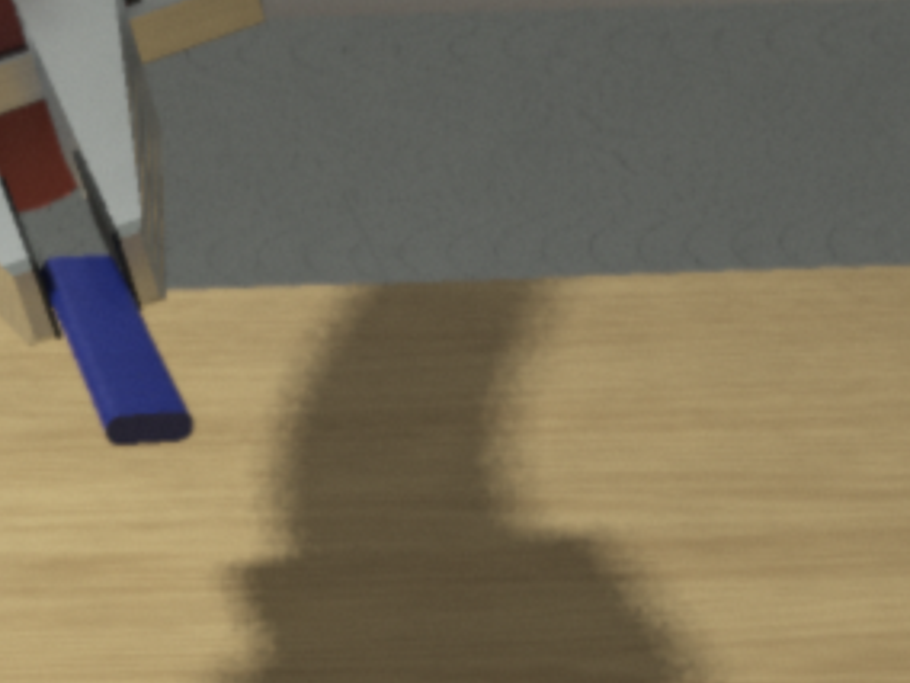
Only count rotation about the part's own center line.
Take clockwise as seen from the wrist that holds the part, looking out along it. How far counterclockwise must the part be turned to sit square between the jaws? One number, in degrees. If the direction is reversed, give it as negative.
-17
